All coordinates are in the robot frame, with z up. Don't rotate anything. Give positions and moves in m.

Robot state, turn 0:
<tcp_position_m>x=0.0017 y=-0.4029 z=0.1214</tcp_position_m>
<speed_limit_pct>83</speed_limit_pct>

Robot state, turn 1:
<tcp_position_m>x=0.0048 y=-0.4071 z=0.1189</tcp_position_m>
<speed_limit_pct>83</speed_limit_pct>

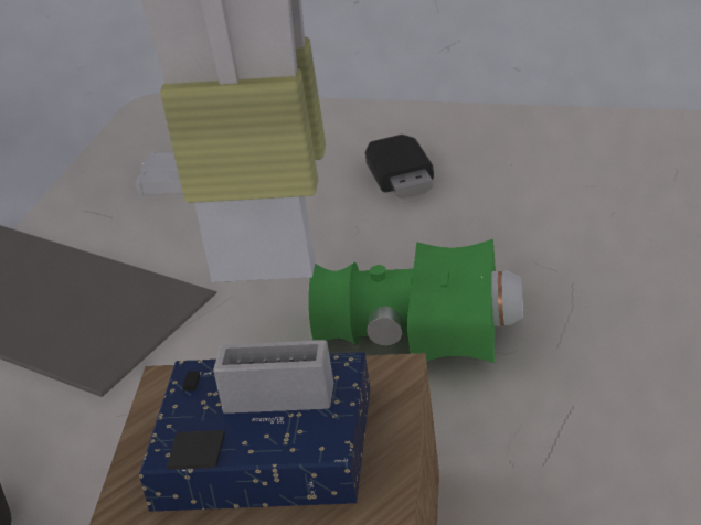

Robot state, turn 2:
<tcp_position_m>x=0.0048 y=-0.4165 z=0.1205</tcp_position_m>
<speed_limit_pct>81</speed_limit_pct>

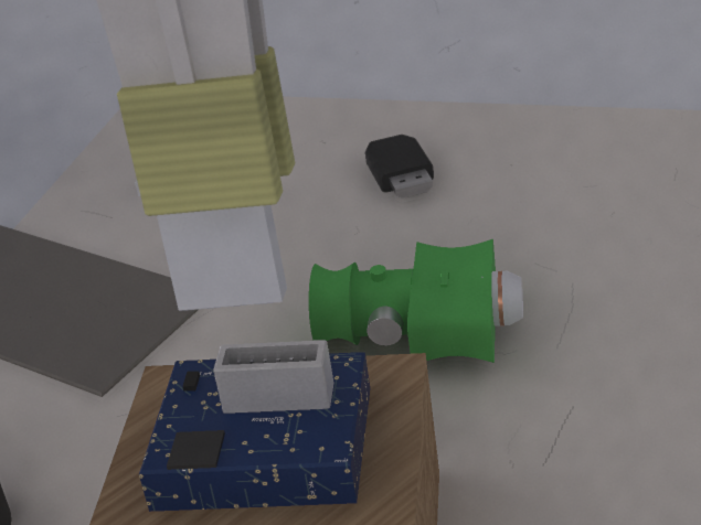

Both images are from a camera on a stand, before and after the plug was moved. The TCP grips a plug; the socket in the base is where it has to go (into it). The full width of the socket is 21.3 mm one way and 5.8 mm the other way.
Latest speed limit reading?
81%

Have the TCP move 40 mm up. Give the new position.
x=0.0048 y=-0.4165 z=0.1605
